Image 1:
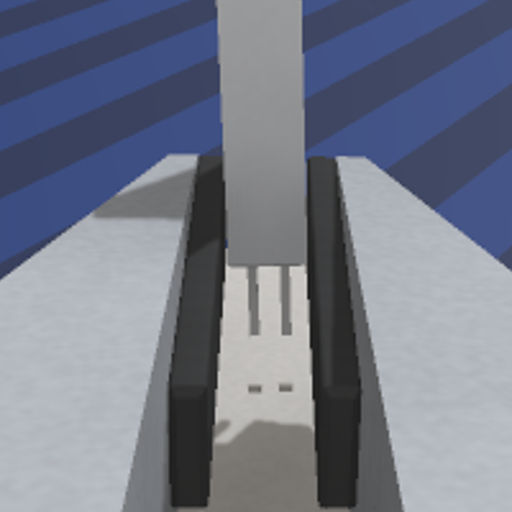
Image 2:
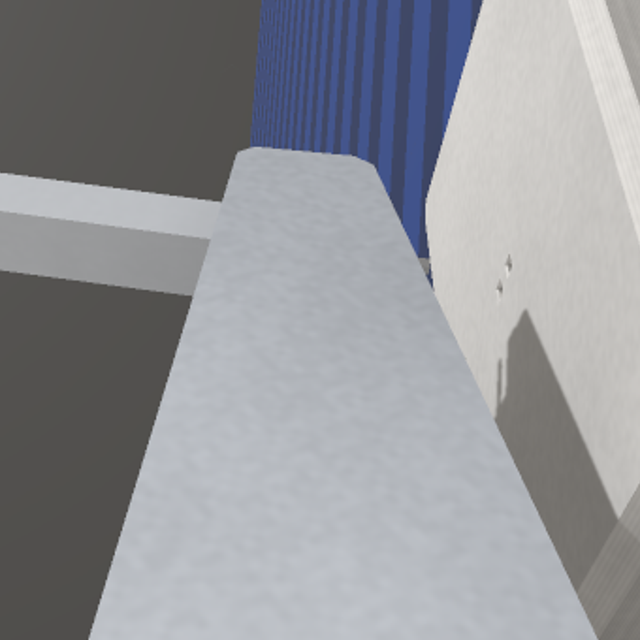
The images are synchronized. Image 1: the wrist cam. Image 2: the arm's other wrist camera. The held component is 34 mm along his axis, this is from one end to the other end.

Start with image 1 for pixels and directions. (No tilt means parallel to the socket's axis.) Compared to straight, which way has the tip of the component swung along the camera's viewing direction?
Toward the camera
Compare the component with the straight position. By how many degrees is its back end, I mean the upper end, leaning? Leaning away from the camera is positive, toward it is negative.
+6°
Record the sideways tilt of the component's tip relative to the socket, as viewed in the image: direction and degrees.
Right, 2°
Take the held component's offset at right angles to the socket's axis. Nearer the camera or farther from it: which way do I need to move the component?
Farther from it.
